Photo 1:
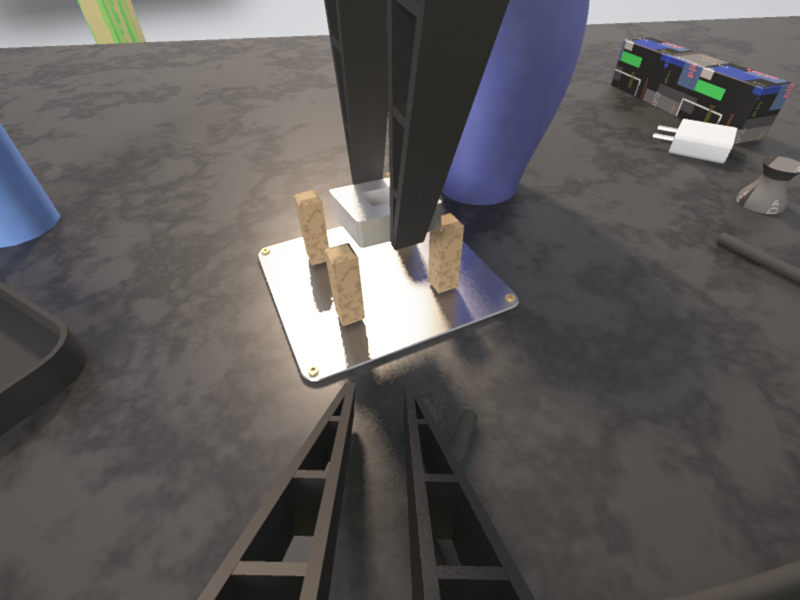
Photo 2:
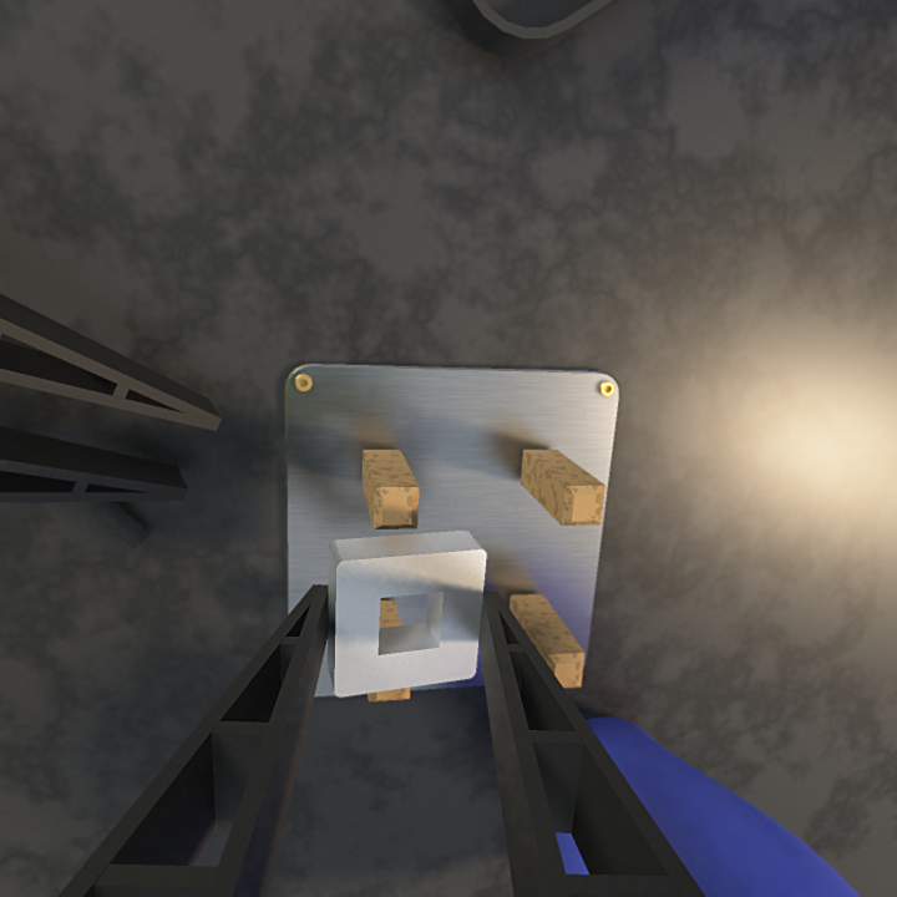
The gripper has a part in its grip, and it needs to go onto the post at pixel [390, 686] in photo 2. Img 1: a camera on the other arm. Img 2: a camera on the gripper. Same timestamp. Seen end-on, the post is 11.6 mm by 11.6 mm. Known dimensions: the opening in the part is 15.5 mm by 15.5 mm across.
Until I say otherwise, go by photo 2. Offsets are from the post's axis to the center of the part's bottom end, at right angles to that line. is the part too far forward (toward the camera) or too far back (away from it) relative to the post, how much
too far forward, 30.0 mm

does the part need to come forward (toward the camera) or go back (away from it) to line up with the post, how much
back, 30.0 mm

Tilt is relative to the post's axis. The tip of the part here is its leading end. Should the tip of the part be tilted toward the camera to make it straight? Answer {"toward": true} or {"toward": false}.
{"toward": false}

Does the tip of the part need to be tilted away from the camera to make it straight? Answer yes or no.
yes

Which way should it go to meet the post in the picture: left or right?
Left

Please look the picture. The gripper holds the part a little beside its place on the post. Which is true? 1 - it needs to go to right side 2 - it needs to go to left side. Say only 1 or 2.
2

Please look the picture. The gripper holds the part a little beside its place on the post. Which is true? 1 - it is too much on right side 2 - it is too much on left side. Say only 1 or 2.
1

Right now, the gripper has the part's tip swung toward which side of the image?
Left

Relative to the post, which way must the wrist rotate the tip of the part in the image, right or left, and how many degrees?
Right, 6 degrees
